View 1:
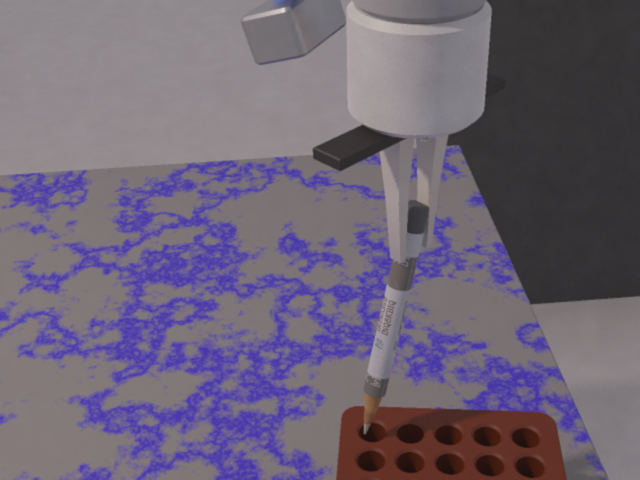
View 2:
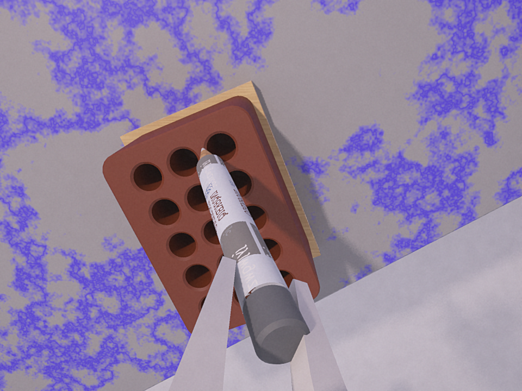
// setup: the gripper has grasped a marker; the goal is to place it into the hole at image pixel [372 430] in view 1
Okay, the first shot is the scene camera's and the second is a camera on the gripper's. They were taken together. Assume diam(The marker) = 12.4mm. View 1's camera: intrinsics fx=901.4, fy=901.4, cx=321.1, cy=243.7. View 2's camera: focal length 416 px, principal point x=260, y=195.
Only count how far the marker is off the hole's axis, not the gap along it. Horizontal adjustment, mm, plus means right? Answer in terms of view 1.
4 mm
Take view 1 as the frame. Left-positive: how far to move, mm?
-4 mm
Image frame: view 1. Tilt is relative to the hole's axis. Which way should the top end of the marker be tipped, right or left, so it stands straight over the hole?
It should be tipped left.
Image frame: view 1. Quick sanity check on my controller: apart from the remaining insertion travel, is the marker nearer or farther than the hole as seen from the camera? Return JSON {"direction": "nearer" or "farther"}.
{"direction": "nearer"}
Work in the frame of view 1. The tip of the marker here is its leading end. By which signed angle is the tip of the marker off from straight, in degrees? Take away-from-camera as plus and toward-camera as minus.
-11°
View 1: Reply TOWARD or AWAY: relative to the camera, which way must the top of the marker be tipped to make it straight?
TOWARD
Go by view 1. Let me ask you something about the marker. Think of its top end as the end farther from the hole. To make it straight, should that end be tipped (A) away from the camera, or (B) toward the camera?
B
